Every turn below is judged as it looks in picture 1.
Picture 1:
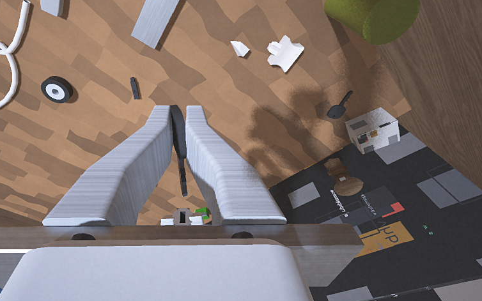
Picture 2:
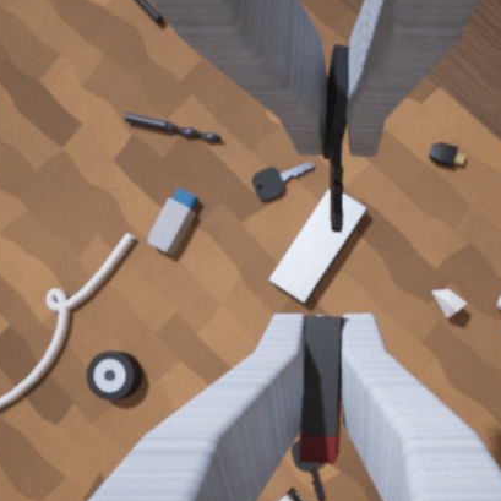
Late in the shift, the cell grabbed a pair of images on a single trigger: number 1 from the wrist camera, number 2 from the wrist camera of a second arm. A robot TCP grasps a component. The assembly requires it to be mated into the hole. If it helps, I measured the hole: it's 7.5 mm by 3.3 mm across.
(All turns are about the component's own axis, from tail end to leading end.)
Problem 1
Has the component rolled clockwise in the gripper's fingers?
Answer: no
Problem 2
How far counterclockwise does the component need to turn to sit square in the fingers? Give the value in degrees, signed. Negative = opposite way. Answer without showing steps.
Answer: -15
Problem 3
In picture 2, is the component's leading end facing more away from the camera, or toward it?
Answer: toward
